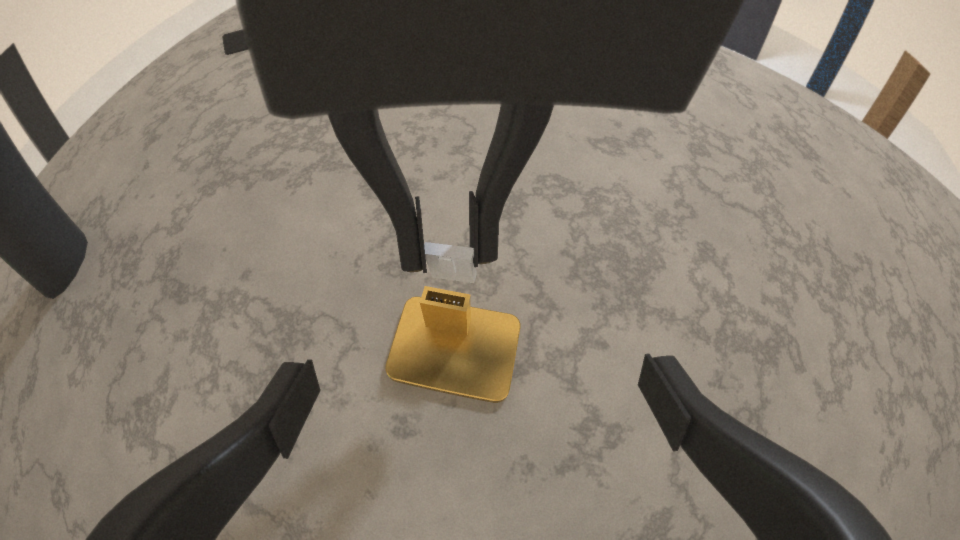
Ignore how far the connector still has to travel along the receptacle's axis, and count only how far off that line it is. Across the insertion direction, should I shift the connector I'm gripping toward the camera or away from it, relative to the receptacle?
I should shift it away from the camera.
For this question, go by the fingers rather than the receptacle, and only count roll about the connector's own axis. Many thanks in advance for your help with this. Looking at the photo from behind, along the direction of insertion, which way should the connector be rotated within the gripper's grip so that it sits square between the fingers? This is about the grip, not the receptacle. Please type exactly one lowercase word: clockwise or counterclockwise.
counterclockwise
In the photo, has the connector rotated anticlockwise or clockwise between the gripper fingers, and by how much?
It has rotated 22° clockwise between the fingers.
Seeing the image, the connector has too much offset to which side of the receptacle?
The right
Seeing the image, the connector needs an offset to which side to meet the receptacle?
The left
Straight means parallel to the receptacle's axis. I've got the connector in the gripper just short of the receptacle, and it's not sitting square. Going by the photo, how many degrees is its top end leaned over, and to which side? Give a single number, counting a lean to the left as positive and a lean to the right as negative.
6°
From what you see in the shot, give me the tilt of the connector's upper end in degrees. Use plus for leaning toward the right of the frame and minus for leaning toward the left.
-6°
